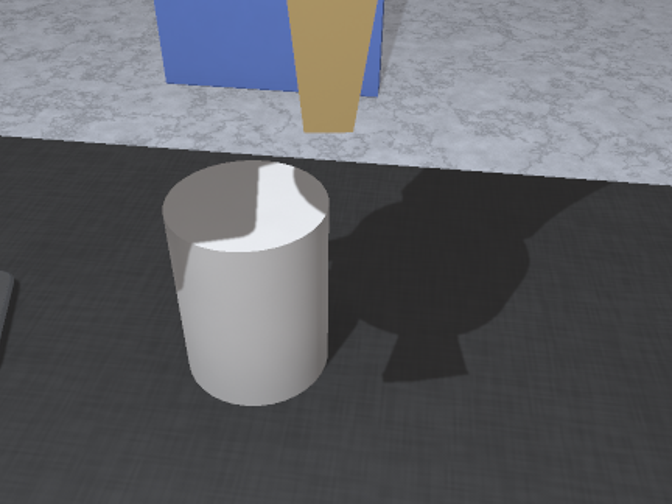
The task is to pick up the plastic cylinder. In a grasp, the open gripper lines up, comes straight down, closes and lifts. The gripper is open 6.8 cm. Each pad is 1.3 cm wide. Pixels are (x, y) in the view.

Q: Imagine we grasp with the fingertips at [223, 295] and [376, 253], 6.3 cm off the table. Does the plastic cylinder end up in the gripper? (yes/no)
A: no
